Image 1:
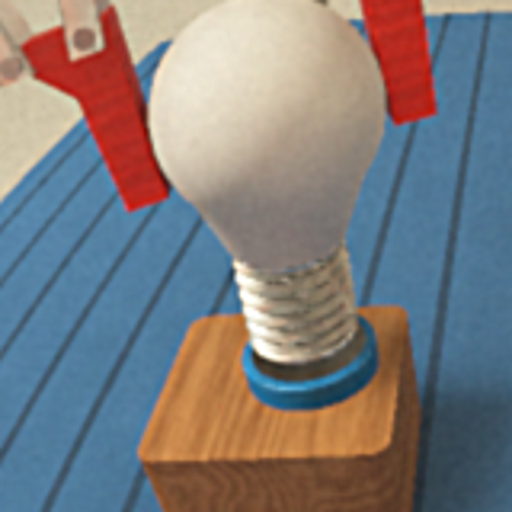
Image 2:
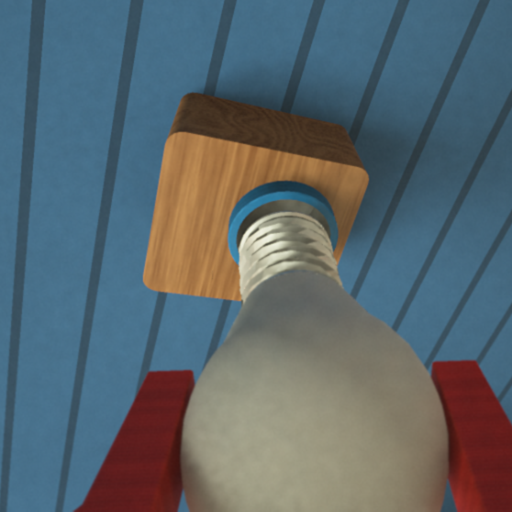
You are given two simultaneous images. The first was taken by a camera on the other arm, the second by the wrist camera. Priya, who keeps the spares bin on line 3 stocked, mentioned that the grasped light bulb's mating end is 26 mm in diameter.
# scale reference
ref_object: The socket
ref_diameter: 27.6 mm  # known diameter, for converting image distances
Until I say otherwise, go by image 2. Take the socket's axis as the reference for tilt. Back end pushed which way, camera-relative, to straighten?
Toward the camera.

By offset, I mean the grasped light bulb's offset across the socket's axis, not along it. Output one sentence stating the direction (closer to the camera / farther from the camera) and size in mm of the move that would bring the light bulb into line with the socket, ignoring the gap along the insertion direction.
Move it 0.6 mm farther from the camera.

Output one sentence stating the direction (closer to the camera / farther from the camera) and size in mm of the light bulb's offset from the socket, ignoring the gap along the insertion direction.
The light bulb is 0.6 mm closer to the camera.
